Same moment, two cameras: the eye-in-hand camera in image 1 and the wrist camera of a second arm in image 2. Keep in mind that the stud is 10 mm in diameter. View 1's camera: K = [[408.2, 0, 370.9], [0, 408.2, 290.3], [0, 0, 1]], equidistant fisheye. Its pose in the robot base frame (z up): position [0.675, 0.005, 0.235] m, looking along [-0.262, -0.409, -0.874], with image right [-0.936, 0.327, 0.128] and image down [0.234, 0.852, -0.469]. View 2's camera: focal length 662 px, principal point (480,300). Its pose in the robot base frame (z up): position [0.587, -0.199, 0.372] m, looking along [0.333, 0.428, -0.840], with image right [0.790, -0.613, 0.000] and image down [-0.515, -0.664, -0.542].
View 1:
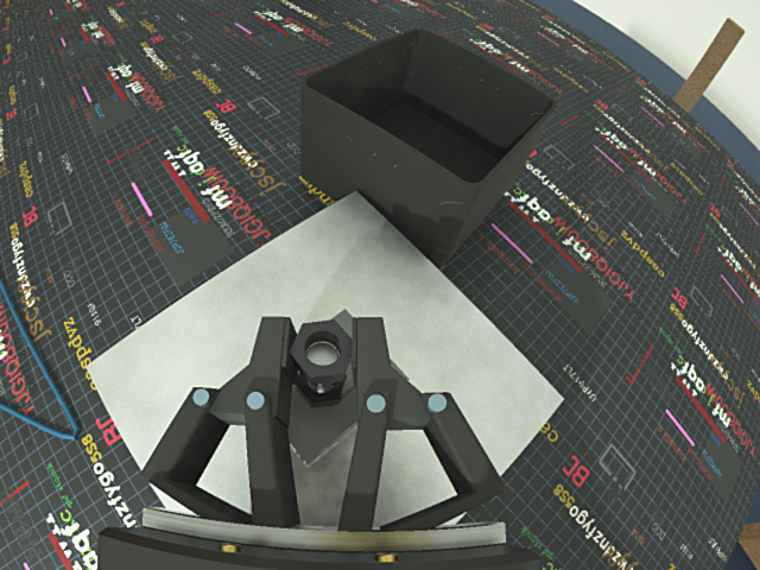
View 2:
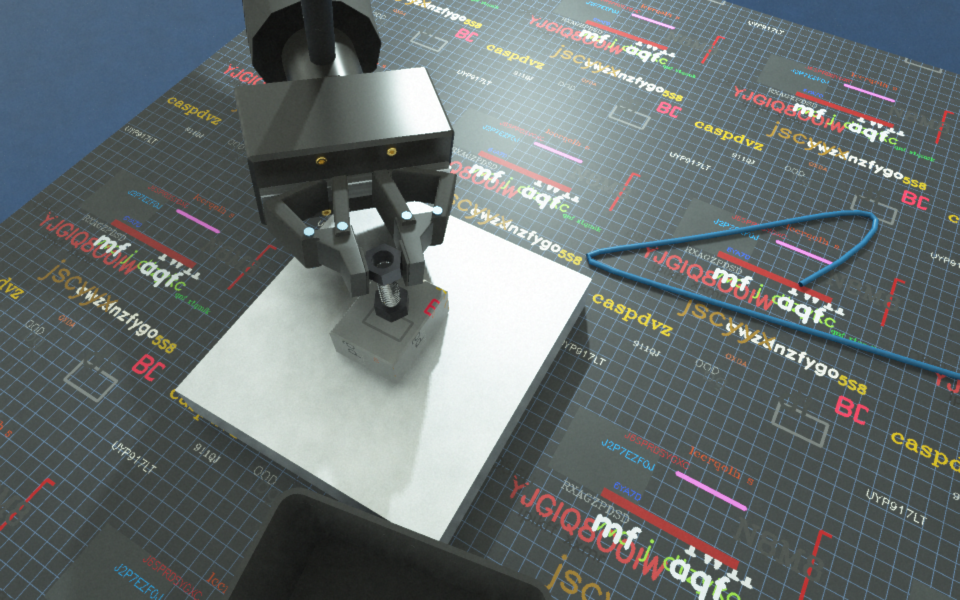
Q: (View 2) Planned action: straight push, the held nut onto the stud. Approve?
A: Yes. It's lined up and straight, so guide it straight on.
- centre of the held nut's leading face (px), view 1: (322,357)
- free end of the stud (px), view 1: (322,357)
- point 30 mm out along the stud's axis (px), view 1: (324,315)
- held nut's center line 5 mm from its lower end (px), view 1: (322,351)
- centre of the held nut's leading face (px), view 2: (385,270)
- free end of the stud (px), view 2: (385,270)
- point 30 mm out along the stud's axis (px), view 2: (376,229)
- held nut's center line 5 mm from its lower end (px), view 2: (383,263)
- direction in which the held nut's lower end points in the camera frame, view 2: [0.00, 0.54, 0.84]
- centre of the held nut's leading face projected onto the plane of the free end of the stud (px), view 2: (385,270)
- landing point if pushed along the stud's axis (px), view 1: (322,357)
